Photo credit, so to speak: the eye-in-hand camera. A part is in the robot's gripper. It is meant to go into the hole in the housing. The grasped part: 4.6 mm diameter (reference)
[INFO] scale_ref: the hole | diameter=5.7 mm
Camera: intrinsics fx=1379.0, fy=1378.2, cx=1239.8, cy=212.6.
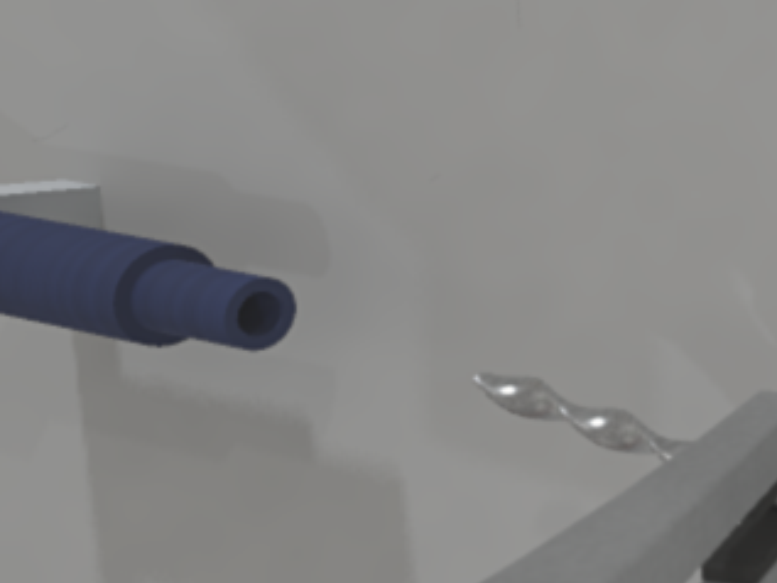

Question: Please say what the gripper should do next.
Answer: Tilt the part's back end 8° toward the top of the picture and 7° to the near side, pivoting on its leading end. Shift the part 2.4 mm toward the top of the picture and 5.2 mm to the far side. Then guide it straight in.

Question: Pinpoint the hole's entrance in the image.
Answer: (261, 314)

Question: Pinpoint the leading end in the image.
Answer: (486, 381)

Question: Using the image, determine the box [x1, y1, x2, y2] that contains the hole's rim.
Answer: [239, 291, 282, 336]

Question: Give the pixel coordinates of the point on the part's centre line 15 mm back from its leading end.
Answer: (600, 423)

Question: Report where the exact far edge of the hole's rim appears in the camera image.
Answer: (281, 318)

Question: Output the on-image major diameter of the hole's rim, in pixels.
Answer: 48

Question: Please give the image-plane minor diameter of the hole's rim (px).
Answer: 40

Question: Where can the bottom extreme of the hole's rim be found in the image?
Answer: (253, 336)

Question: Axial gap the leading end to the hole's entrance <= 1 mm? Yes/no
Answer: no

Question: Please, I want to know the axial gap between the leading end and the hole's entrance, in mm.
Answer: 41.0

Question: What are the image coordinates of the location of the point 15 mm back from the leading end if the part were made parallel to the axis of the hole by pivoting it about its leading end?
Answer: (595, 403)

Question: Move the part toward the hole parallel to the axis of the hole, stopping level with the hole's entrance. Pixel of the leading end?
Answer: (216, 325)
